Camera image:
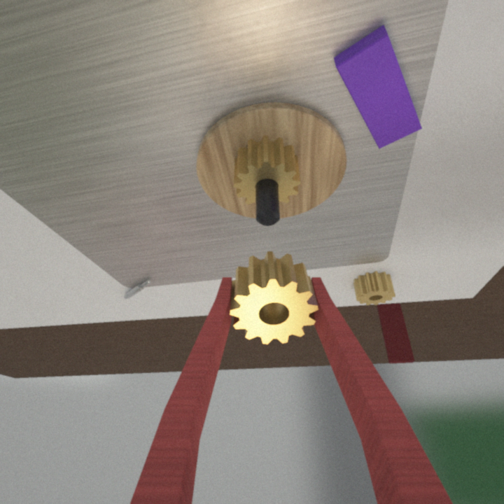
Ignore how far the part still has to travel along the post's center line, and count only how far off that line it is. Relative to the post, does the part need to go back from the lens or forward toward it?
Forward toward the lens, 3.5 mm.
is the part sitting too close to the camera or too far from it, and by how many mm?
too far from the camera, 3.5 mm
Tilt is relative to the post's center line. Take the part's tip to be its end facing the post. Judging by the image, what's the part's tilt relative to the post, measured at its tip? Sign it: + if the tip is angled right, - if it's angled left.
-2°
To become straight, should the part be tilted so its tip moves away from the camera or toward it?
It should be tilted so its tip moves toward the camera.
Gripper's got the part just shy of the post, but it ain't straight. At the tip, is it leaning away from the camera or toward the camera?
Away
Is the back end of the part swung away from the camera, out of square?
No
